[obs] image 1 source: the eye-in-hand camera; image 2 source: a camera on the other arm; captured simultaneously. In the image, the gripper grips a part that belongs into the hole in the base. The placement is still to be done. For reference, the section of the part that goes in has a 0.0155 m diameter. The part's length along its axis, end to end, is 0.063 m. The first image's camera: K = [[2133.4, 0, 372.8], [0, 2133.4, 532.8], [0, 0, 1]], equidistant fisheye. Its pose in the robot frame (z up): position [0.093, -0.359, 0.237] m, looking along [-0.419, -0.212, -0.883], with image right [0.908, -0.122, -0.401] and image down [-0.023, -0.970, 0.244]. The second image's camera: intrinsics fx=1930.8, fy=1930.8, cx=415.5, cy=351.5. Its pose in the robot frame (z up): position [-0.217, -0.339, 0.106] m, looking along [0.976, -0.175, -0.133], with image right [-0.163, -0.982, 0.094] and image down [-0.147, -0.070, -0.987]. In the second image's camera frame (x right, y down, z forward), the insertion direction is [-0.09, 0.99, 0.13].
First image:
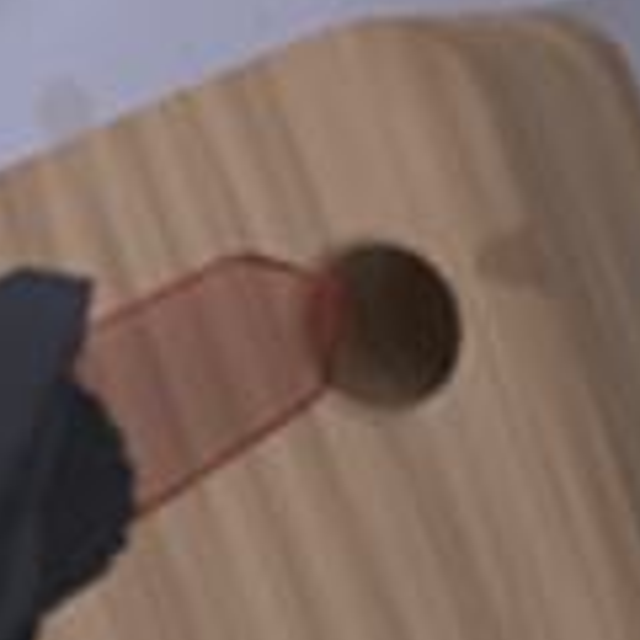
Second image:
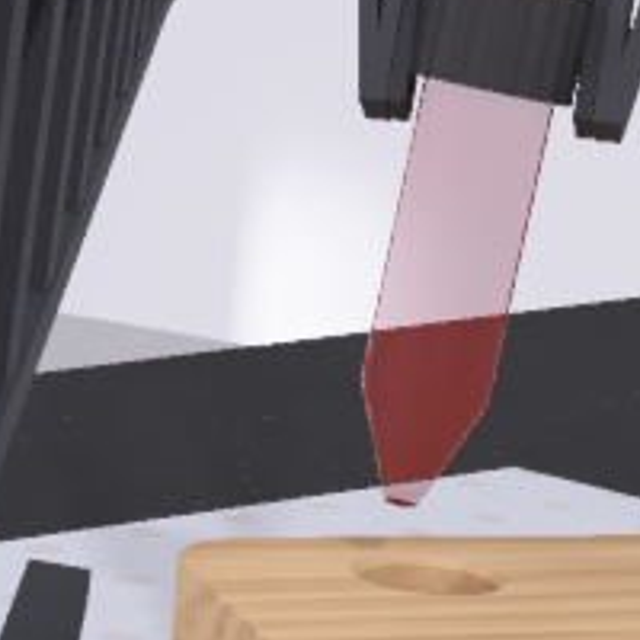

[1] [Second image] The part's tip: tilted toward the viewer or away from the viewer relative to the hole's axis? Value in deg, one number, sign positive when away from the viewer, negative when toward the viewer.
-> 1
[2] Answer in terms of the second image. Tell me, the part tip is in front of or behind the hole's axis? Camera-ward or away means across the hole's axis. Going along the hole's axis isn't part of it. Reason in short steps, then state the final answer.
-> The second image: tip at (400, 502), hole at (429, 574)
The first image: tip at (327, 298), hole at (377, 329)
Let g be the gap along the axis, d the offset away from the second image's camera, and s the offset to the right in the second image
s ≈ -4.3 mm
In the second image it looks 8.1 mm out along the axis: 0.97 g + 0.24 d = 8.1
In the first image it looks 3.3 mm out along the axis: 0.43 g - 0.81 d + 0.41 s = 3.3
Solving: g = 8.7 mm, d = -1.6 mm
Final answer: In front
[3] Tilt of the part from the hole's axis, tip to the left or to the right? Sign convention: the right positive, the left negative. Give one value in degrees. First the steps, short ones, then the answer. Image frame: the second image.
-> Tip at (400, 502)
50 mm back along its center line: (489, 91)
If it were straight, that would be at (440, 83)
The difference has a component of 49.6 px to the right
At about 8.61 px/mm, that's 49.6 / 8.61 = 5.8 mm
Its back end leans asin(5.8 / 50) = 7° that way, so its tip points to the left
Final answer: -7
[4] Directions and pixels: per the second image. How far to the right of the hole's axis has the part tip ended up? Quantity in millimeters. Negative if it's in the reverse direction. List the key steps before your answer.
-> Tip at (400, 502), hole at (429, 574)
Gap along the axis ≈ 8.8 mm
Pushed straight in, it lands at (393, 573)
Its miss has a component of 35.4 px to the left
Scale that way ≈ 8.27 px/mm
Offset = 35.4 / 8.27 = 4.3 mm
Final answer: -4.3
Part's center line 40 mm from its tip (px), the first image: (99, 429)
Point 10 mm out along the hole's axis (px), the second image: (436, 493)
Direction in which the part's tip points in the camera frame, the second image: [-0.21, 0.97, 0.16]
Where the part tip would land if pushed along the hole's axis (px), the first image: (365, 285)
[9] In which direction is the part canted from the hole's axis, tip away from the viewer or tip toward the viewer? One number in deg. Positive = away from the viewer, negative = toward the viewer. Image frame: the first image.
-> -4
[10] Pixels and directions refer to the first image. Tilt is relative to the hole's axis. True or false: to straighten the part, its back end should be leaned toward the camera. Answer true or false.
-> true
